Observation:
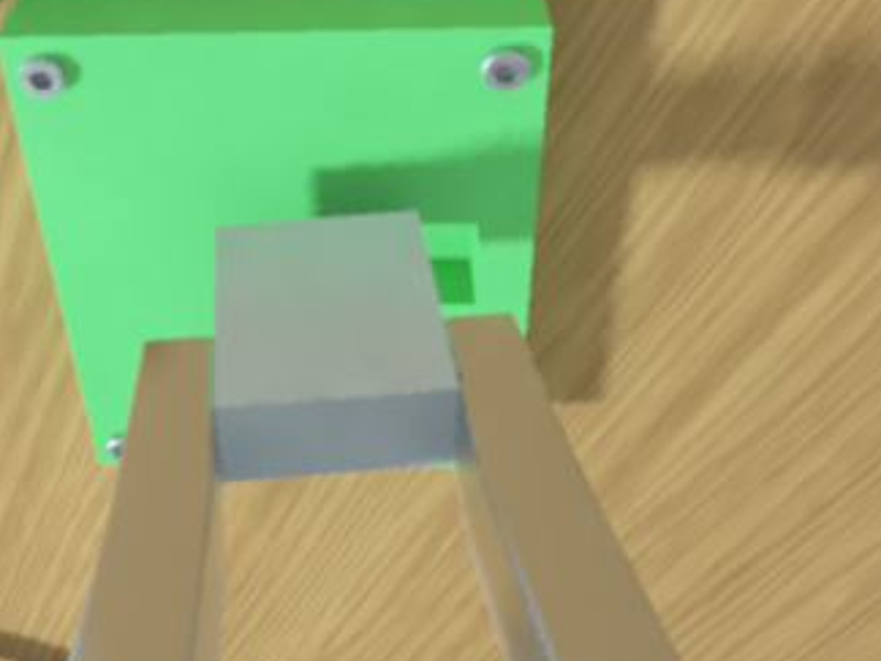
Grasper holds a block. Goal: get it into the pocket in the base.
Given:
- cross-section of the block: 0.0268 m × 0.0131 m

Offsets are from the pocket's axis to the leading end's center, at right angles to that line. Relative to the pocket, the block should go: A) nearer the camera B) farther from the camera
B
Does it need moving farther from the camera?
Yes.
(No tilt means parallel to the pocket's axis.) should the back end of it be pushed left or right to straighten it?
left
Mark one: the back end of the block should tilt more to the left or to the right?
left
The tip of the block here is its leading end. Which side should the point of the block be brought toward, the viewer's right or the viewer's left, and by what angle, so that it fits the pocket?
The viewer's right, 7°
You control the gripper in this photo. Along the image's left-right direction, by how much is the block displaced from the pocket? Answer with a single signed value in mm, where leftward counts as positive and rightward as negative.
+8 mm
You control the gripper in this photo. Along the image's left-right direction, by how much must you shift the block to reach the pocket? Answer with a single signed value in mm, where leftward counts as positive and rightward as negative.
-8 mm
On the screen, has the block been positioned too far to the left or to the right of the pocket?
It has been positioned too far to the left.
